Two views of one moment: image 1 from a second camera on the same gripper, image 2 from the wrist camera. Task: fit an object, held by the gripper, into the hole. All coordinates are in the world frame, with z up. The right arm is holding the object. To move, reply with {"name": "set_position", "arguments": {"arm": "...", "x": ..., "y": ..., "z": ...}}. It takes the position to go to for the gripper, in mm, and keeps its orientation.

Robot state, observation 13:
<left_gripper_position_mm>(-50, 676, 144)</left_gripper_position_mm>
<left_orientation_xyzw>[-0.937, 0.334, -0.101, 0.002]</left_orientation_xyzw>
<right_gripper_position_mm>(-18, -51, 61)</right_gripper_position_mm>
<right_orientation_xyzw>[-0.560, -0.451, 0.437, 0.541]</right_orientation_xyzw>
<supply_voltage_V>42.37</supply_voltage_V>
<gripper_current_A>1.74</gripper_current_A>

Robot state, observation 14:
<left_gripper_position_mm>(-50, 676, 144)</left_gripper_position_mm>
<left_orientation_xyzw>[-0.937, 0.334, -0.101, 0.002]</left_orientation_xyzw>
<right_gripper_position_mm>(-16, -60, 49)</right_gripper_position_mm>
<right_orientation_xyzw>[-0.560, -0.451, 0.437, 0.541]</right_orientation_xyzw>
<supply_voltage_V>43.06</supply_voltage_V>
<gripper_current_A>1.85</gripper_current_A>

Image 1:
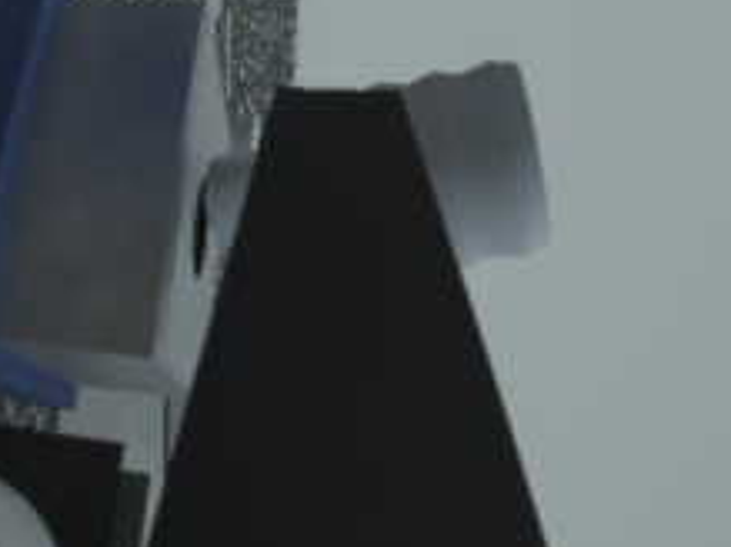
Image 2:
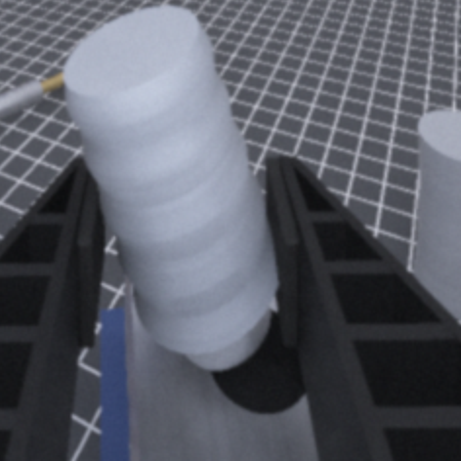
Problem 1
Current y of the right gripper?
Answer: -60

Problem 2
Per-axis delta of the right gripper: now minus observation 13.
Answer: (2, -9, -12)

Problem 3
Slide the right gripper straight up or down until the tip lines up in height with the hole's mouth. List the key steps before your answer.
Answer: Now at (-16, -60, 49)
Move by (0, 0, -4)
x: -16 + 0 = -16
y: -60 + 0 = -60
z: 49 - 4 = 45
Answer: {"name": "set_position", "arguments": {"arm": "right", "x": -16, "y": -60, "z": 45}}

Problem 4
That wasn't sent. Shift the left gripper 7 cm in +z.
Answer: {"name": "set_position", "arguments": {"arm": "left", "x": -50, "y": 676, "z": 214}}
